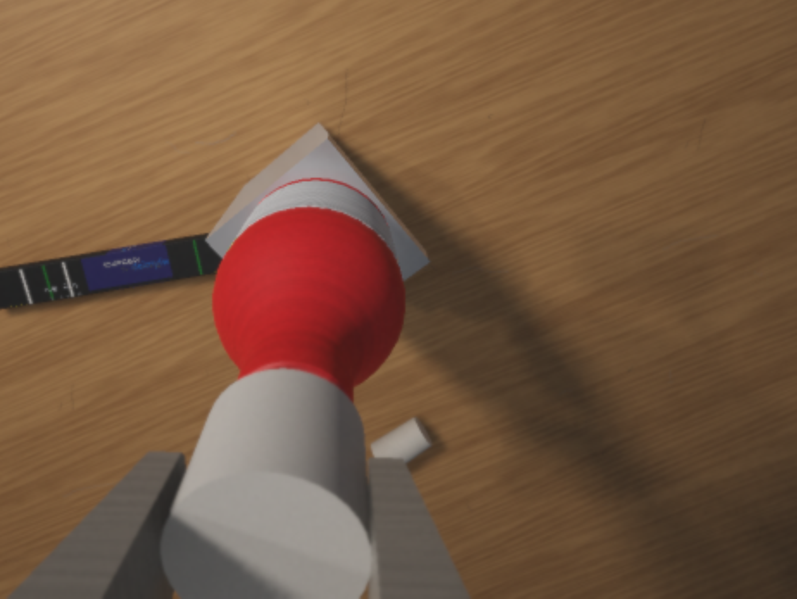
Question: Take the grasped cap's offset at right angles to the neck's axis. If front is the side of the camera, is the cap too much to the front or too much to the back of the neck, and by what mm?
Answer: Too much to the front, 1 mm.

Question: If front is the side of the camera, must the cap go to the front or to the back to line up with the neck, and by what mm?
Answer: To the back, 1 mm.

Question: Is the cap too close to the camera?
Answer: Yes.
